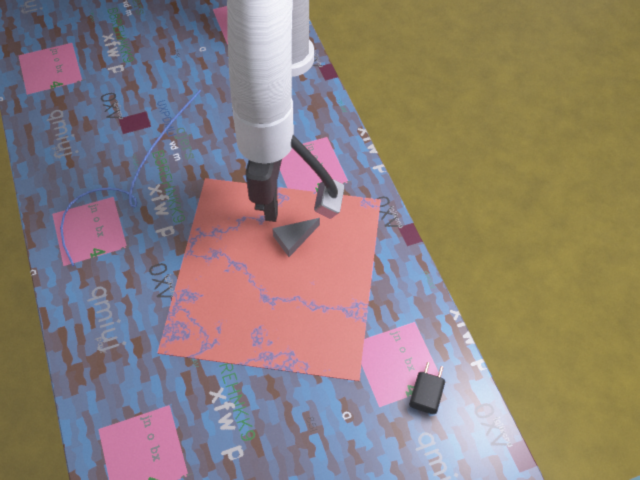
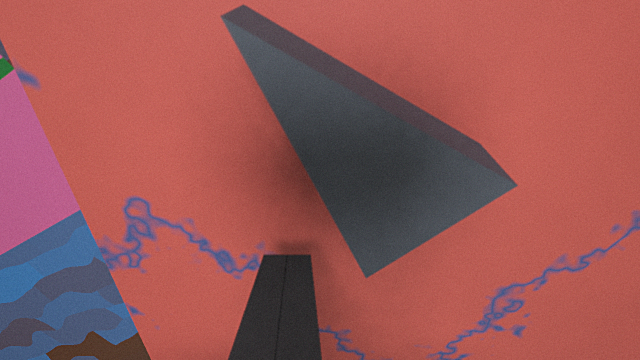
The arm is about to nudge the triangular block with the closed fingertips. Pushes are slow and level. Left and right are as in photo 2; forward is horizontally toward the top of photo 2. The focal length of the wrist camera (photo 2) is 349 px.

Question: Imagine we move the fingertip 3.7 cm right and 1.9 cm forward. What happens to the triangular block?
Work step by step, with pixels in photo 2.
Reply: The push goes from [289, 270] to [416, 221].
In photo 2, it goes mostly right.
The center of mass is at [373, 156]. Projected to the push's height, it's at [374, 161].
The push's line passes below the center of mass.
Pushing right, below the center of mass, turns it counterclockwise.
Answer: It slides, and turns counterclockwise by about 40° (seen from above).

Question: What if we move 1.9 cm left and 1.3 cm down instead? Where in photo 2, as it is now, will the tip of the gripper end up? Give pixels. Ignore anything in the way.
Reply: [237, 242]

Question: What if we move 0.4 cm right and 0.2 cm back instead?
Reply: [302, 274]

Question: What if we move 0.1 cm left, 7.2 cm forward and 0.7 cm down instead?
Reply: [273, 14]

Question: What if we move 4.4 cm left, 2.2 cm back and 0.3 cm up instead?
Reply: [160, 325]
